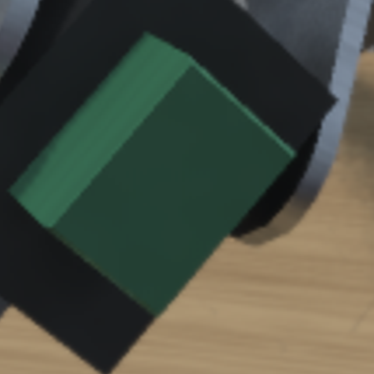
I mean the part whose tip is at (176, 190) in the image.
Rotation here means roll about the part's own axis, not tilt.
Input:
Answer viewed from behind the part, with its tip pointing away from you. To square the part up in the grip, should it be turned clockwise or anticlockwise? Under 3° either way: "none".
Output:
Clockwise

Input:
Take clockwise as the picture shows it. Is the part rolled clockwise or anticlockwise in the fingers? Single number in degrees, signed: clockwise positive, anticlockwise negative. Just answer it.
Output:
15

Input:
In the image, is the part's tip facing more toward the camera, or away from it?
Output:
Toward
